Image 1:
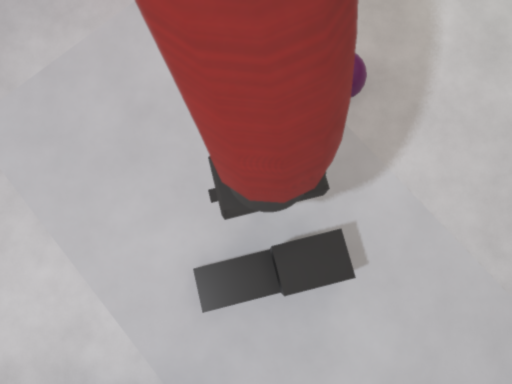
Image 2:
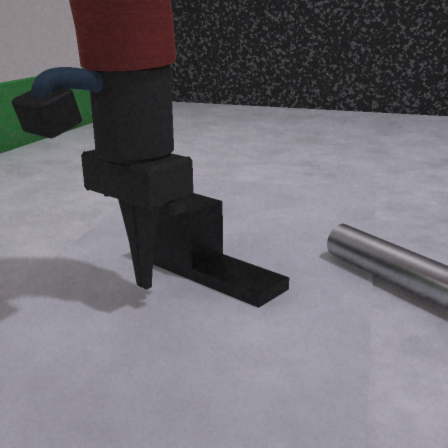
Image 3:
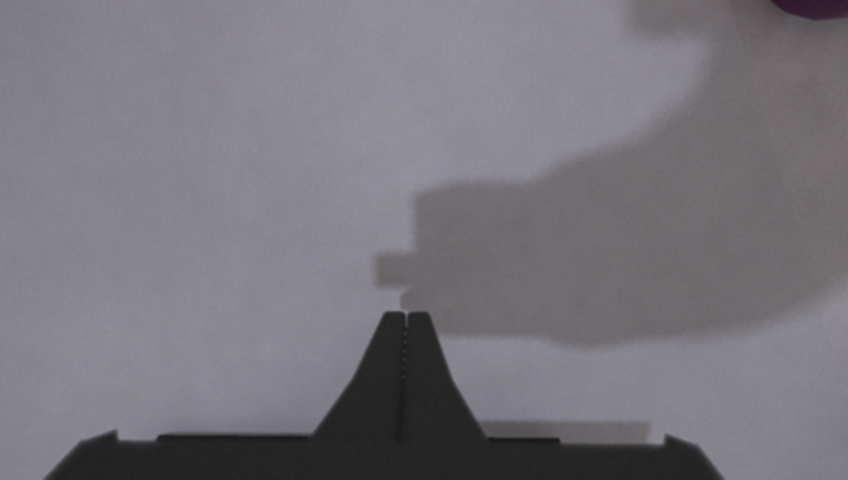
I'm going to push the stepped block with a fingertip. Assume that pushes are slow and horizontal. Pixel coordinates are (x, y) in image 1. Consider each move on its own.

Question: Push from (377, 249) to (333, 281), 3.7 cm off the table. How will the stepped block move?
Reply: It slides, and turns clockwise by about 15° (seen from above).

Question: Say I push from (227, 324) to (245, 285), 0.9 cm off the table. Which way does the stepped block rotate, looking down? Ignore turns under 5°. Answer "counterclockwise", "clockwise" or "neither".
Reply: clockwise
